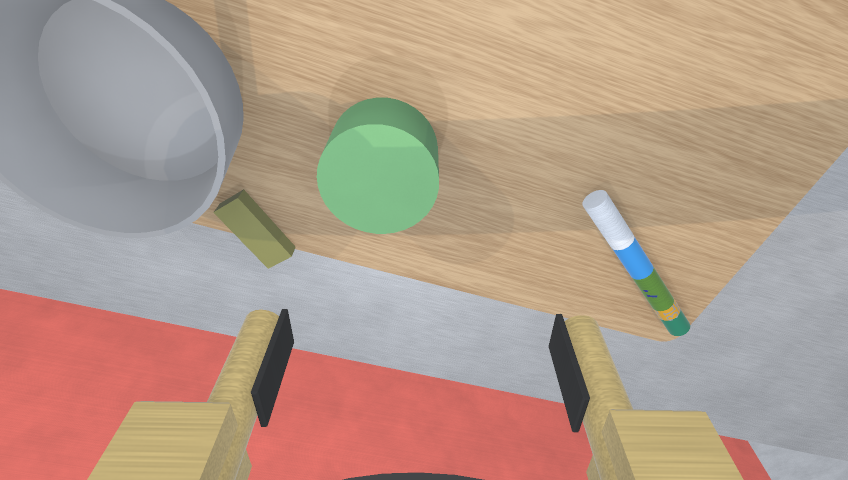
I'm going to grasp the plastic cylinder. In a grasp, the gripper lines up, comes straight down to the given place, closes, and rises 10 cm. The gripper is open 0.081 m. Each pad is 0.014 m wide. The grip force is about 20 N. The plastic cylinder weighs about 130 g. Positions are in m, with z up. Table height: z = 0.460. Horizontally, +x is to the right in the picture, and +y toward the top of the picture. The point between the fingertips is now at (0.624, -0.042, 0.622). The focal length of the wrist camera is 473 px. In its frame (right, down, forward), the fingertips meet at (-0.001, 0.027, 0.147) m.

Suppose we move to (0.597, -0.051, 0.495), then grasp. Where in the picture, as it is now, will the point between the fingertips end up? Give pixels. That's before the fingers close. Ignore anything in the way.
(375, 172)

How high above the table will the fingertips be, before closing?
0.035 m

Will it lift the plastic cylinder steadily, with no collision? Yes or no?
Yes

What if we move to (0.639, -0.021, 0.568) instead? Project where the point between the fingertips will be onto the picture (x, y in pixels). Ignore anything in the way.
(463, 185)

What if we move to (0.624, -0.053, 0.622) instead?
(421, 353)
